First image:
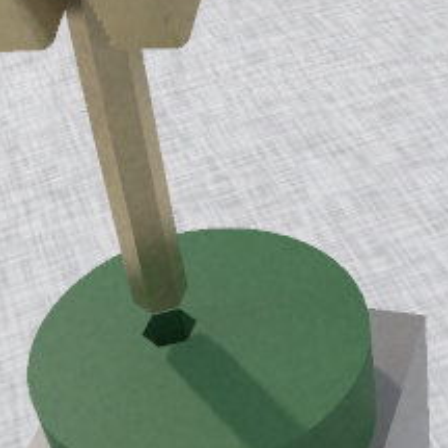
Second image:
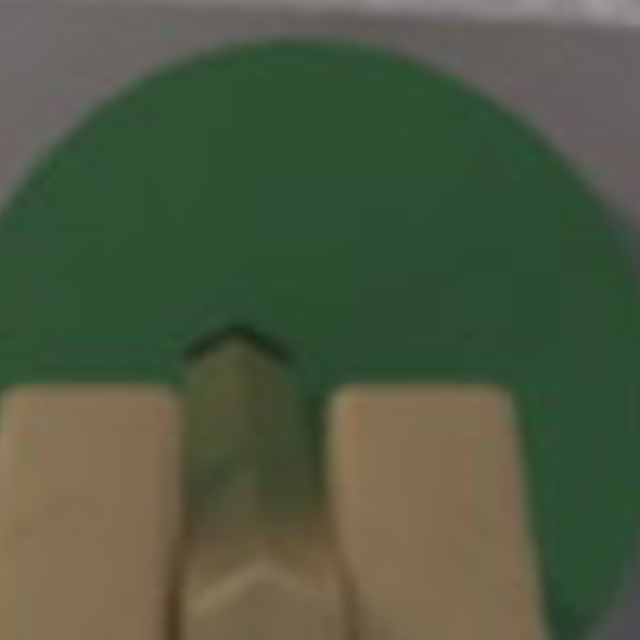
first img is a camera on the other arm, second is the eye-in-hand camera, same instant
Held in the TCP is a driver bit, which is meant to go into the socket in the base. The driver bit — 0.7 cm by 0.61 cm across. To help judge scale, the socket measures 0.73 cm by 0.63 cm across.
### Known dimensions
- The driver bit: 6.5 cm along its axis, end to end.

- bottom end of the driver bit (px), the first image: (161, 296)
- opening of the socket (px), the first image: (169, 327)
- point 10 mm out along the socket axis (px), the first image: (154, 268)
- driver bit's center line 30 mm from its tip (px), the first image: (116, 91)
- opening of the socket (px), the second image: (237, 382)
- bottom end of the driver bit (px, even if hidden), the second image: (236, 394)
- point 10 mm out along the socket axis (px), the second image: (237, 407)
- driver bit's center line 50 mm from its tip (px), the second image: (256, 570)
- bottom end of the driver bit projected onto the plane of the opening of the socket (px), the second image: (236, 382)
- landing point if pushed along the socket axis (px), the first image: (168, 327)

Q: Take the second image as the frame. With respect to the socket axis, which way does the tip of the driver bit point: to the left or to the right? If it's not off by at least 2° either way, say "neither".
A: neither

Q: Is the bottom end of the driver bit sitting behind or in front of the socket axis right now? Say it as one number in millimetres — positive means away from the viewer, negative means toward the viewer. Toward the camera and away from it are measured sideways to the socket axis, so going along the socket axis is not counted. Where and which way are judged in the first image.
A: 0.1
